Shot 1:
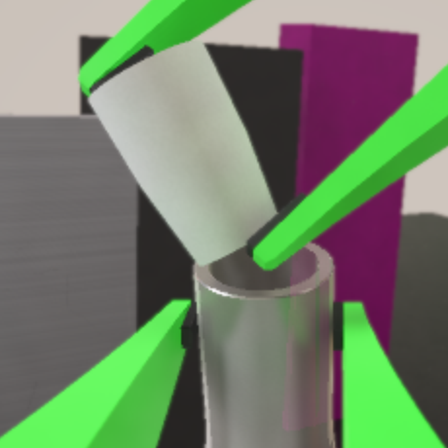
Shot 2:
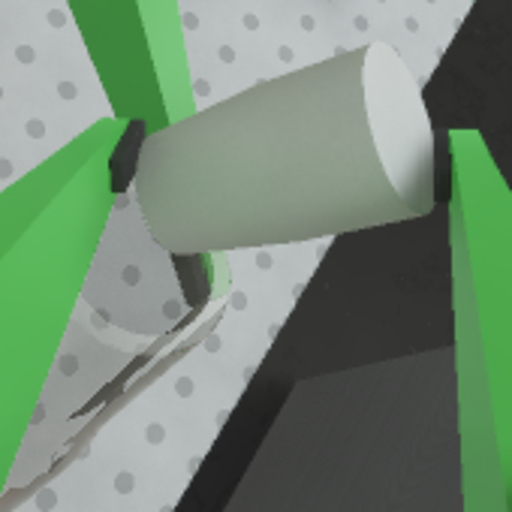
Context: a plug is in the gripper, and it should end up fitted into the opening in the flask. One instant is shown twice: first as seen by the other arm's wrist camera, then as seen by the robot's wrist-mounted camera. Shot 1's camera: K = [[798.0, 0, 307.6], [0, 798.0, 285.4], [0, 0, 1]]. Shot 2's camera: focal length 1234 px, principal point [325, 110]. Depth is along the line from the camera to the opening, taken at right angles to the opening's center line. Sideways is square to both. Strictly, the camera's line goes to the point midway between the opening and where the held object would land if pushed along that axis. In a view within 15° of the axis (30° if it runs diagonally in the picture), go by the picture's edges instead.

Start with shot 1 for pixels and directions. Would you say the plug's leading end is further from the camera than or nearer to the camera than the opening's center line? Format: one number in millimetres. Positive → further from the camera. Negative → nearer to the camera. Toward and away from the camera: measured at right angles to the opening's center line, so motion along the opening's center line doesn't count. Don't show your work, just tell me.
-6.4
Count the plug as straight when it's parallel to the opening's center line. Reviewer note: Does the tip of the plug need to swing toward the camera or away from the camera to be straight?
The tip needs to swing 20.2° away from the camera.
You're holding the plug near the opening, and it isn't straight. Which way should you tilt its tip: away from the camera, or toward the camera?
away
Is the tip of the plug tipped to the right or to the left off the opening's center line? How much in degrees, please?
Right, 25.9°
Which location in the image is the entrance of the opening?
[263, 263]
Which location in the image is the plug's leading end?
[240, 243]
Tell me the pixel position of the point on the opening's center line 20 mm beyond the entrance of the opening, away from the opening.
[260, 179]
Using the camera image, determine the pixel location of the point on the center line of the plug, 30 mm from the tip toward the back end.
[170, 115]
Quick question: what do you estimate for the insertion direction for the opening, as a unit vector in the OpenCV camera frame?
[0.01, 0.88, 0.48]
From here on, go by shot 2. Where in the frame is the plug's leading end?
[169, 193]
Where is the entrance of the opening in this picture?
[142, 261]
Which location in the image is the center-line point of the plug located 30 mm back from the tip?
[341, 145]
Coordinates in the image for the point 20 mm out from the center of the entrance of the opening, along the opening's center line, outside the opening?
[197, 204]
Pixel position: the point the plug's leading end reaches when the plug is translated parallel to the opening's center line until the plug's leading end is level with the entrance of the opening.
[148, 217]
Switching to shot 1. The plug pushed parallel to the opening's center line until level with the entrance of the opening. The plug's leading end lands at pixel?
[241, 278]
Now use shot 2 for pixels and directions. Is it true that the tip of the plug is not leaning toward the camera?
No
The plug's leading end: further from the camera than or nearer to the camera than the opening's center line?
Further
